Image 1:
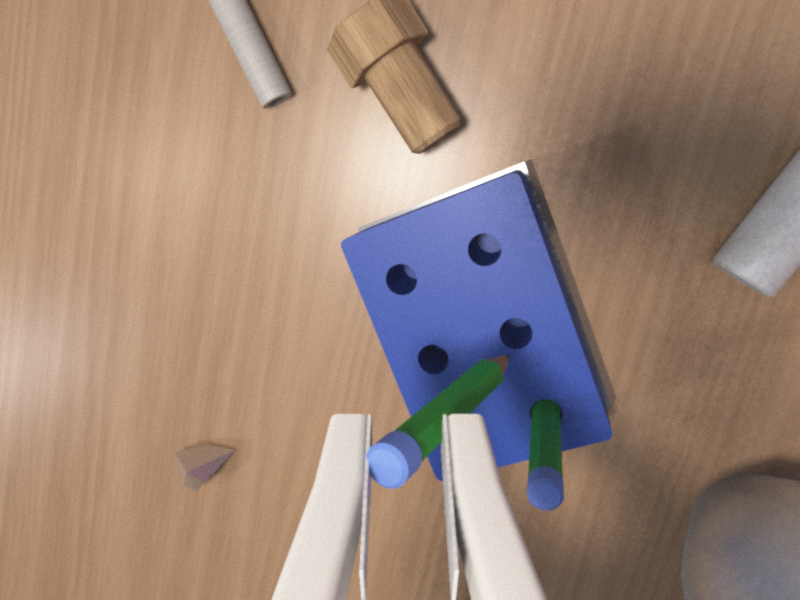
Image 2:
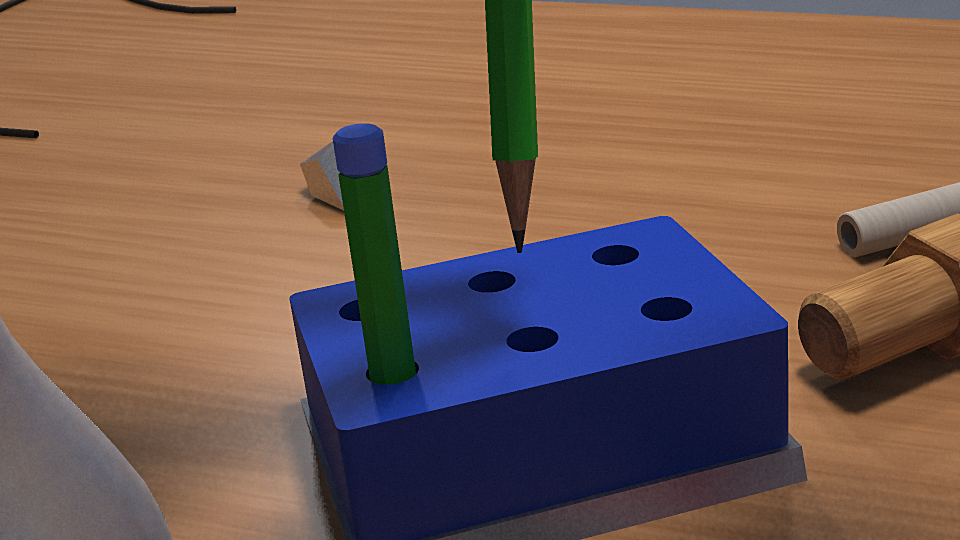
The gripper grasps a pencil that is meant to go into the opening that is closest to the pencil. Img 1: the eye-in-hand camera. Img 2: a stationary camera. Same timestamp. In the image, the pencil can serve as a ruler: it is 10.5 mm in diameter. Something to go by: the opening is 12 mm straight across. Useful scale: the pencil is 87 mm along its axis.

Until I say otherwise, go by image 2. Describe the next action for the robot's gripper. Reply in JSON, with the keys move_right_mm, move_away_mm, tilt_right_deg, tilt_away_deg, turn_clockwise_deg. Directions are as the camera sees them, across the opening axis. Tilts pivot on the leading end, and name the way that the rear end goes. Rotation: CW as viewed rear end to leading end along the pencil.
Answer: {"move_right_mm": 1.0, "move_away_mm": -1.3, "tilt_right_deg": -3, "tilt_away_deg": -14, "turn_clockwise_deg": 0}
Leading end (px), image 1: [509, 355]
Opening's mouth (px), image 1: [515, 333]
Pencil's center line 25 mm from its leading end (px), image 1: [483, 378]
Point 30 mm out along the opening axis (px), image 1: [511, 360]
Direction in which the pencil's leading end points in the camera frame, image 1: [0.46, -0.20, 0.86]
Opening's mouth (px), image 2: [532, 339]
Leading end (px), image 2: [519, 252]
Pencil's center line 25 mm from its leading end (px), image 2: [514, 140]
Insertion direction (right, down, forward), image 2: [0.10, 0.90, 0.43]
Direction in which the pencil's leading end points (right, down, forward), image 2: [0.05, 0.98, 0.20]
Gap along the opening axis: 21.5 mm
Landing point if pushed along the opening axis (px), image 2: [527, 337]
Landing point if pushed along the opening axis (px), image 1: [512, 336]
